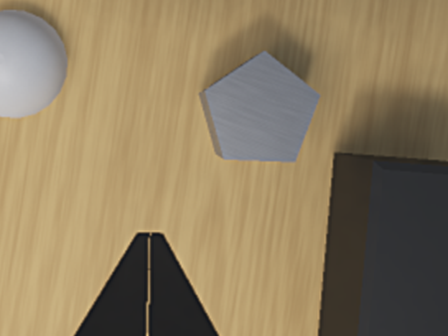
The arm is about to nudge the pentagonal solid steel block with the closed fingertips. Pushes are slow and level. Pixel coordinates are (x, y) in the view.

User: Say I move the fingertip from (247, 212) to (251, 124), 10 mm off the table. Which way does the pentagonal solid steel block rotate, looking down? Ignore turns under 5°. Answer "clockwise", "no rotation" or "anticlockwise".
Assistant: no rotation
